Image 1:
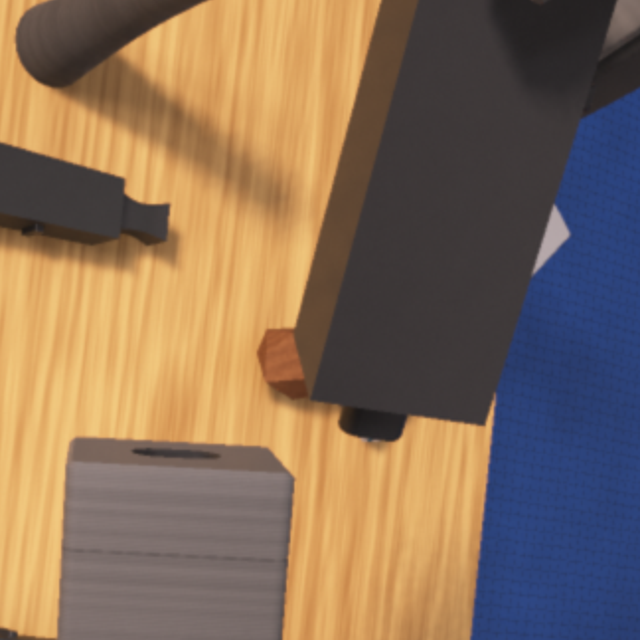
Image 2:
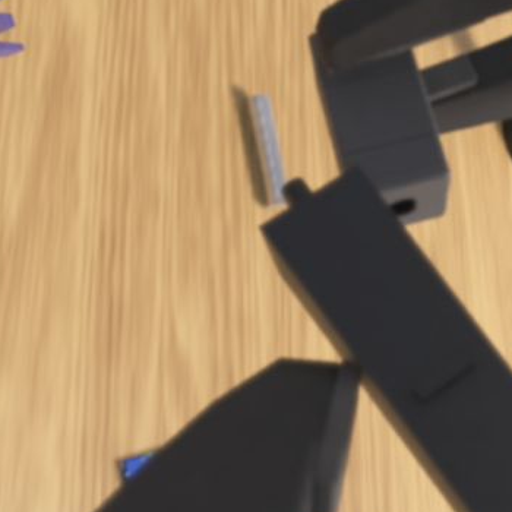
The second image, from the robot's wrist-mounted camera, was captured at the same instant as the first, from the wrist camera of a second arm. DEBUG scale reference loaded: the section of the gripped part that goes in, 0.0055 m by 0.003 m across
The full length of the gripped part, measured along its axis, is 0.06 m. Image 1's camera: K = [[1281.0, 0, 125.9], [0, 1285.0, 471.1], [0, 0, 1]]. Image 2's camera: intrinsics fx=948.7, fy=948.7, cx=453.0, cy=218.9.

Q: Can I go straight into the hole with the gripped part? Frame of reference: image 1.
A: Not yet. Swing the gripped part's tail end 8° left and 19° away from the camera, pivoting on its tip. Move the gripped part 14.9 mm left and 15.8 mm toward the camera. Then slide it straight in.
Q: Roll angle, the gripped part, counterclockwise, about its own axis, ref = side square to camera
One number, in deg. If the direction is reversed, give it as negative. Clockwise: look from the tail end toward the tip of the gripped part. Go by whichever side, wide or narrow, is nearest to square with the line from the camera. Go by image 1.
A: +16
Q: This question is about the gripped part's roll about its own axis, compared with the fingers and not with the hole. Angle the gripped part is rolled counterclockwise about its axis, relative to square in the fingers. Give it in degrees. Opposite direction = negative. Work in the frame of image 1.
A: +5
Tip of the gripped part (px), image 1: [369, 431]
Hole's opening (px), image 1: [176, 453]
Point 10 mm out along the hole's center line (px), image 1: [184, 317]
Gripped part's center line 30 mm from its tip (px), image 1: [471, 71]
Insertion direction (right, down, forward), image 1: [-0.06, 0.99, 0.16]
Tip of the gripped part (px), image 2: [293, 190]
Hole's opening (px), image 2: [401, 208]
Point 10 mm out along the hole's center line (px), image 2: [421, 276]
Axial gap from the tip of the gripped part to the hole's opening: 0.8 mm
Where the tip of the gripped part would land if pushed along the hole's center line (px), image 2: [291, 184]
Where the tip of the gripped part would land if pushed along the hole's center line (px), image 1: [368, 440]
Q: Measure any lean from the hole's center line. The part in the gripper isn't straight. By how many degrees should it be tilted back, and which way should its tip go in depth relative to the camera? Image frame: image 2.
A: 5°, tip toward the camera
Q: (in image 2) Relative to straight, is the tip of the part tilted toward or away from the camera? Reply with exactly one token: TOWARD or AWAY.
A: AWAY
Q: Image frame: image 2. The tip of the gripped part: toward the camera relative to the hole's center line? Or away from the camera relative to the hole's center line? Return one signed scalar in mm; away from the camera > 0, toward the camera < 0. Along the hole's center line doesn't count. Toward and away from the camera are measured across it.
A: -17.7
